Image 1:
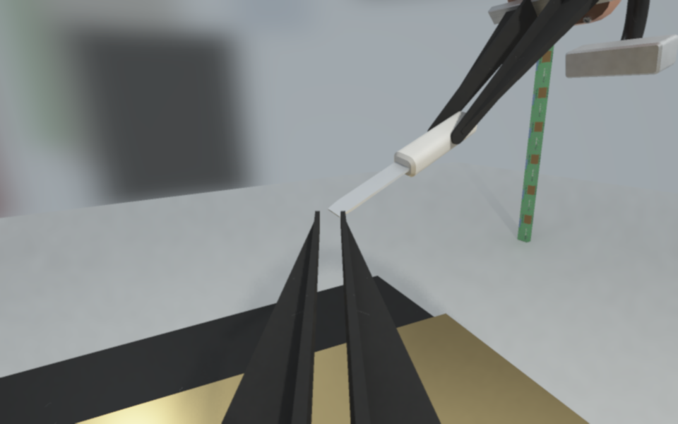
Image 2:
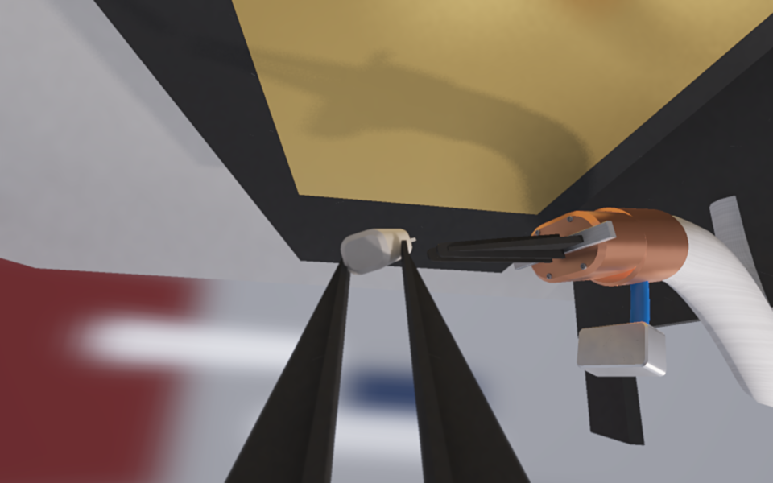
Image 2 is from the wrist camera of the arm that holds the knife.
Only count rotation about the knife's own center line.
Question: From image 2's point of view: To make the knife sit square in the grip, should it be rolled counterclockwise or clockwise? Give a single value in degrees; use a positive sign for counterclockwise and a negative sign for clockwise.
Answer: -17
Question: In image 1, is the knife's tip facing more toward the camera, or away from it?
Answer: Toward
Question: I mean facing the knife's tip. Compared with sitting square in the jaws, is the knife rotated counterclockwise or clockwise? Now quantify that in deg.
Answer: Clockwise, 17 degrees
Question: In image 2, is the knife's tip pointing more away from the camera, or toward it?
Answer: Away
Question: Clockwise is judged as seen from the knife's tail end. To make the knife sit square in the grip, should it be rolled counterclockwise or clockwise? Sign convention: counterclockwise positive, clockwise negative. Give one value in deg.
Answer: -17
